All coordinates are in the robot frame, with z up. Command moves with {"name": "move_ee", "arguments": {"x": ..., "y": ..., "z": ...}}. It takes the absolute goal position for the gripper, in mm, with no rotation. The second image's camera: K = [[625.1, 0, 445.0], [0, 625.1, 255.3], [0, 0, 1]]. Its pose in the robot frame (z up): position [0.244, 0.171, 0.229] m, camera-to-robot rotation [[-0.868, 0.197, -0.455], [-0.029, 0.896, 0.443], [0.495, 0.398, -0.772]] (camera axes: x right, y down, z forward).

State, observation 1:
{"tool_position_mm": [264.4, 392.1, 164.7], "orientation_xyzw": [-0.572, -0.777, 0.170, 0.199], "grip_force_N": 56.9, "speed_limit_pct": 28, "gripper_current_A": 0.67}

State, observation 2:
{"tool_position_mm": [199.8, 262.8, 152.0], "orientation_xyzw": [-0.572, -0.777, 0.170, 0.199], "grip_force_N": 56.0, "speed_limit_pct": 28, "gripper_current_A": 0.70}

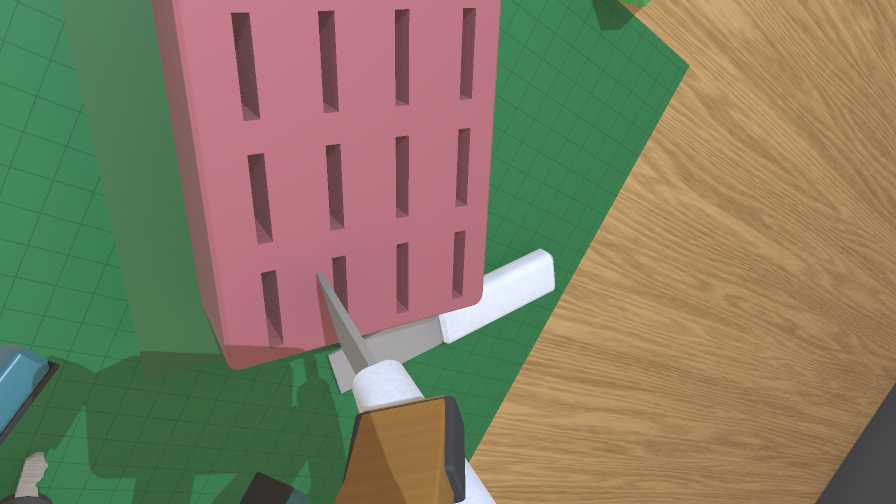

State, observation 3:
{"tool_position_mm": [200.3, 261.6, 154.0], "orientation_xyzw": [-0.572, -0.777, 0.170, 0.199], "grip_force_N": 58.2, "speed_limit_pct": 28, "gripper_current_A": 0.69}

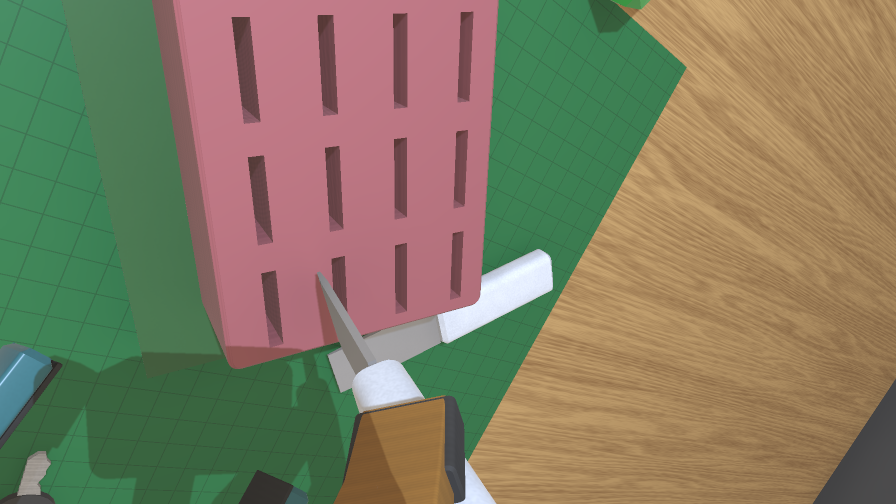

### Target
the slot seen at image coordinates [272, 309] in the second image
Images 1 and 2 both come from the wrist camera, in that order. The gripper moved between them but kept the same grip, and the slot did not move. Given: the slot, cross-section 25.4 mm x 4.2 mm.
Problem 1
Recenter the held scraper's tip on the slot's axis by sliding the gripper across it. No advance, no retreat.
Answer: {"name": "move_ee", "arguments": {"x": 216.0, "y": 261.5, "z": 154.0}}
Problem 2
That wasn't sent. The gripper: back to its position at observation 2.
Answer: {"name": "move_ee", "arguments": {"x": 199.8, "y": 262.8, "z": 152.0}}
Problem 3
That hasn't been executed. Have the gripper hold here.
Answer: {"name": "move_ee", "arguments": {"x": 200.3, "y": 261.6, "z": 154.0}}
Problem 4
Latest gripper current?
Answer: 0.69 A
